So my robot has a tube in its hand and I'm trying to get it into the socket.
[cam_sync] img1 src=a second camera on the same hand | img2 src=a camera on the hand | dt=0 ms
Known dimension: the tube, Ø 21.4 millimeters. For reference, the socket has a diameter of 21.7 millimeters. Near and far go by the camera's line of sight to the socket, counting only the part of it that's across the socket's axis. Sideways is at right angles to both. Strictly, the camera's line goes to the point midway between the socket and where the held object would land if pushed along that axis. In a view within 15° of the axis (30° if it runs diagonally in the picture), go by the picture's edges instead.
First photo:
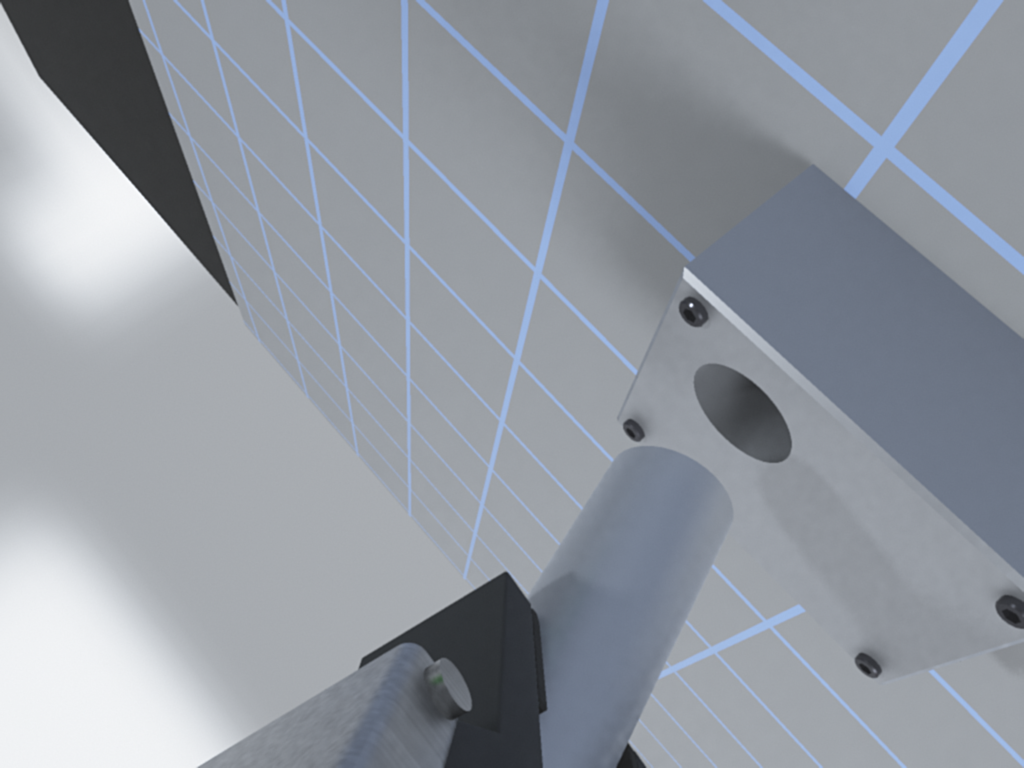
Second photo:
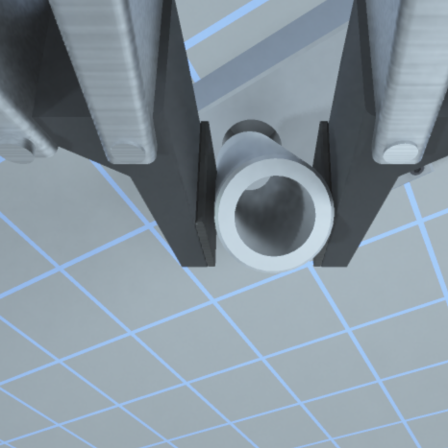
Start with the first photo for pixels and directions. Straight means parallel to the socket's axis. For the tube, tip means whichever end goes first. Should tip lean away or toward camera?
toward

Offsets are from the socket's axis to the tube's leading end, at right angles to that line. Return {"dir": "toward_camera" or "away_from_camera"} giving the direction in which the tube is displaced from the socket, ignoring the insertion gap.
{"dir": "toward_camera"}

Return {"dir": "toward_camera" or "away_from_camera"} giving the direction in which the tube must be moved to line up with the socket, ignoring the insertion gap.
{"dir": "away_from_camera"}

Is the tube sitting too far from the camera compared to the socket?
No

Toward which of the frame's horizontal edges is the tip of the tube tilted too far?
Toward the top edge

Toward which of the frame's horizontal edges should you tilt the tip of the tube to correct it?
Toward the bottom edge
